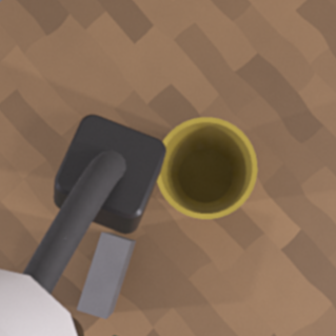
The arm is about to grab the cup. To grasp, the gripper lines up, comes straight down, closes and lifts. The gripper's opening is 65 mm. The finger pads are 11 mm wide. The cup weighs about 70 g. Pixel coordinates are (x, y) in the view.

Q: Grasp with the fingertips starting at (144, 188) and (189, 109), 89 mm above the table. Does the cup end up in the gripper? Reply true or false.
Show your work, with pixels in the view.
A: Way in: clear.
The fingers overlap it by 24 mm from their tips.
They meet a corner or a slope.
That's too steep for friction to hold.
Answer: false
